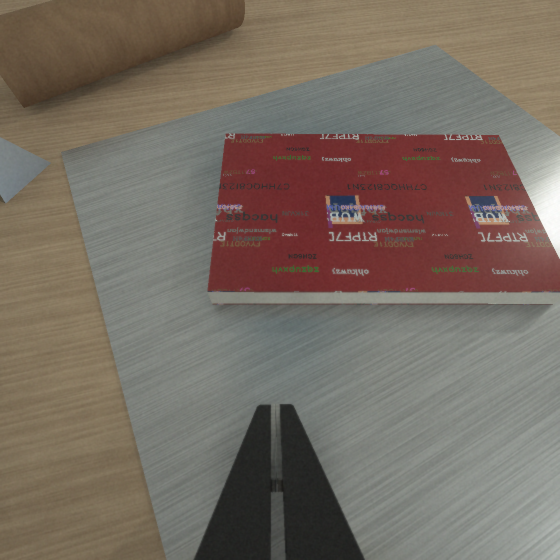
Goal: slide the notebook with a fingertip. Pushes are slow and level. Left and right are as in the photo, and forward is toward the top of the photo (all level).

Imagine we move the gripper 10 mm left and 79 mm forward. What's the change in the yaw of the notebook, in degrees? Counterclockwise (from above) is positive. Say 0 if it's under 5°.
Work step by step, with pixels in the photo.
The push goes from [275, 408] to [254, 225].
In the photo, it goes mostly up.
The center of mass is at [371, 210].
The push's line passes left of the center of mass.
Pushing up, left of the center of mass, turns it clockwise.
Answer: -20
